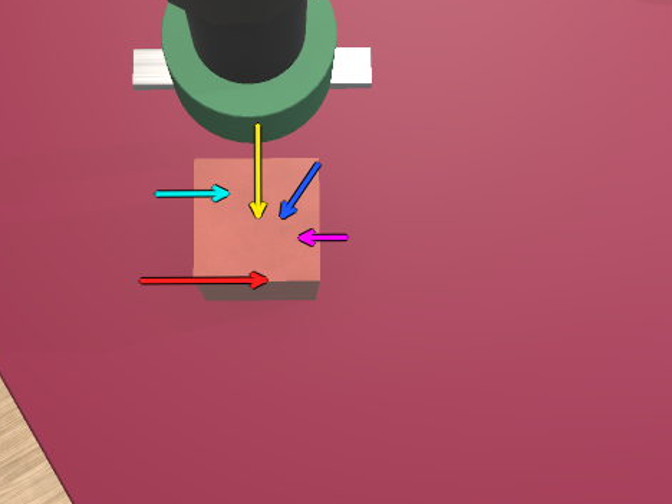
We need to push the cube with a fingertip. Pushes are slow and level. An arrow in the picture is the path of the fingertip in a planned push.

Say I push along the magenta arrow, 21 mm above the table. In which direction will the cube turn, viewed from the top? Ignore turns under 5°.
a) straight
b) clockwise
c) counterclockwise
a
